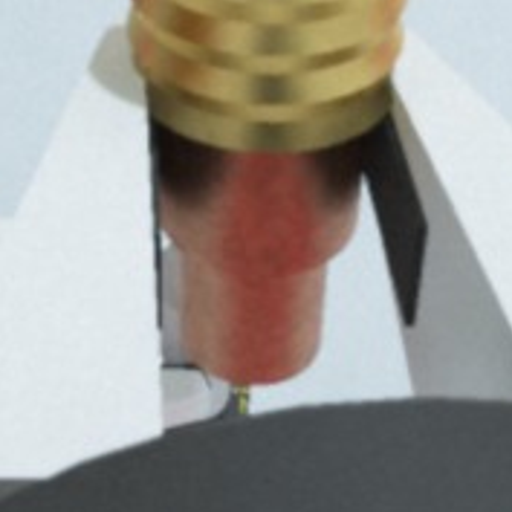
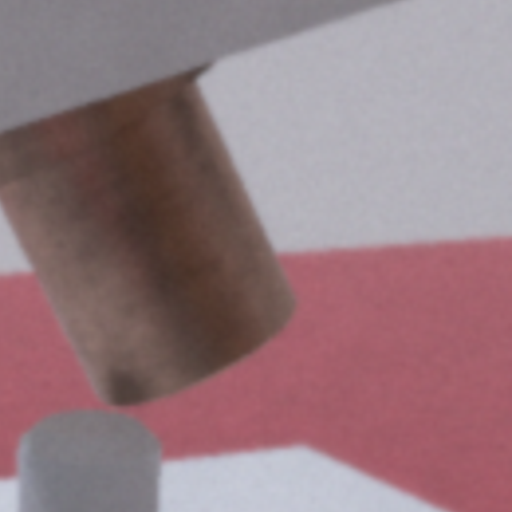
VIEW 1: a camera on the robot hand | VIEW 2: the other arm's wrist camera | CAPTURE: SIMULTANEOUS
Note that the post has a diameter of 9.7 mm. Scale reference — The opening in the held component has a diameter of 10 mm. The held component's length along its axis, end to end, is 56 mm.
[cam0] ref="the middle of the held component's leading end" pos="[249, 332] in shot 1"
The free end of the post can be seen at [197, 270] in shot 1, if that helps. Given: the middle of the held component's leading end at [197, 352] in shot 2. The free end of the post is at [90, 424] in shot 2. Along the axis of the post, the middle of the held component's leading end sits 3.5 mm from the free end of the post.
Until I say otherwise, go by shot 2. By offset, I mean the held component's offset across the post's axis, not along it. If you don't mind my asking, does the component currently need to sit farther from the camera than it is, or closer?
closer
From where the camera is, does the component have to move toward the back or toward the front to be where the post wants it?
front
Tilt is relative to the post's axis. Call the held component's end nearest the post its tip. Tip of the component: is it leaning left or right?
Right.
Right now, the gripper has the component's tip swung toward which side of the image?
Right
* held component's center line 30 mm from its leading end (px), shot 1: [260, 103]
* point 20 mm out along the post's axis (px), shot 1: [198, 205]
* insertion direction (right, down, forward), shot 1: [0.07, 0.52, 0.85]
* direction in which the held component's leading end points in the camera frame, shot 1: [0.04, 0.86, 0.51]
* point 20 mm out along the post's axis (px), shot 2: [101, 118]
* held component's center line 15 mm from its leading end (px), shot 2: [103, 158]
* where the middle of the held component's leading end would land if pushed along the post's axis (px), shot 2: [194, 401]
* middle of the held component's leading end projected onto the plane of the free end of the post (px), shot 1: [248, 341]
